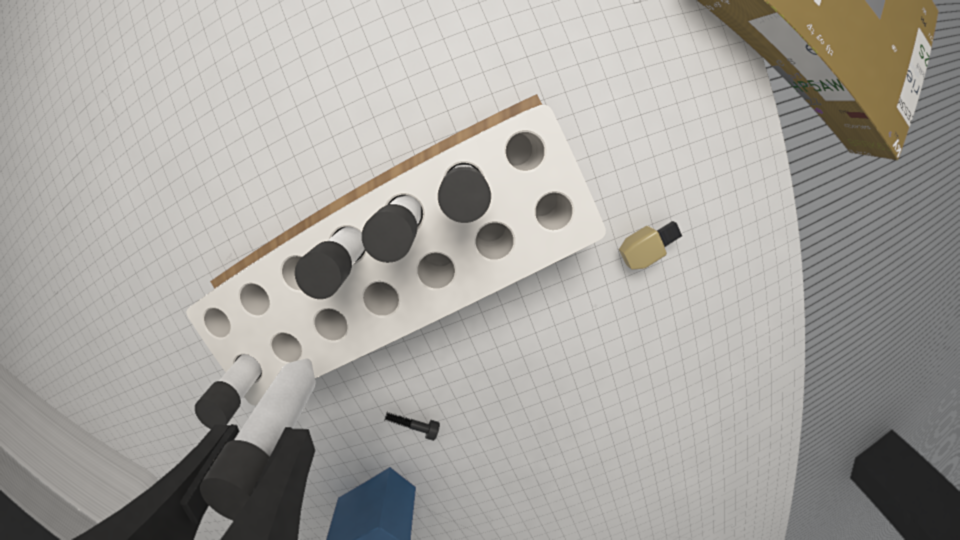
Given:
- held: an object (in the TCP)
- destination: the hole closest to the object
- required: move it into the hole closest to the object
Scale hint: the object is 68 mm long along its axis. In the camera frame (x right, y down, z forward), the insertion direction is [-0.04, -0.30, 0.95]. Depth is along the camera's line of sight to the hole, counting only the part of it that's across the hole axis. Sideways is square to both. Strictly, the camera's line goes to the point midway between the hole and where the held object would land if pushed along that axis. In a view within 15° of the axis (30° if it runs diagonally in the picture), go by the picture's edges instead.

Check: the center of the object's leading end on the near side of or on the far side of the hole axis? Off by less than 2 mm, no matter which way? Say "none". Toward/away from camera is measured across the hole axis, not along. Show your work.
Tip at (307, 362), hole at (330, 325)
Gap along the axis ≈ 30.0 mm
Pushed straight in, it lands at (329, 326)
Its miss has a component of 1.5 px to the far side
Scale that way ≈ 2.06 px/mm
Offset = 1.5 / 2.06 = 0.7 mm
So: none

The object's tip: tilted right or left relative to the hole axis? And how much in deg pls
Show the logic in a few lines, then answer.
Tip at (307, 362)
50 mm back along its center line: (254, 453)
If it were straight, that would be at (253, 453)
The difference has a component of 0.8 px right
At about 3.82 px/mm, that's 0.8 / 3.82 = 0.2 mm
Its tail end leans asin(0.2 / 50) = 0° that way
So: 0 degrees

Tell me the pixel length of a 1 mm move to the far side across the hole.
2.1

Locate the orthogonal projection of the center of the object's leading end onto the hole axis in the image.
(308, 360)
